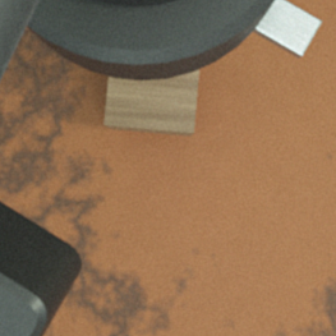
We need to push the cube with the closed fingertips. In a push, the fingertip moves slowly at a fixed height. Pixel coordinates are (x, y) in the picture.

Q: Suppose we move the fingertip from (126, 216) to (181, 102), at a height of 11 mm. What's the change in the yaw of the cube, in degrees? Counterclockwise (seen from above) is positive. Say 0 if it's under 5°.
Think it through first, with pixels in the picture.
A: In the picture, it goes mostly up.
The center of mass is at (154, 89).
The push's line passes right of the center of mass.
Pushing up, right of the center of mass, turns it counterclockwise.
Answer: 29
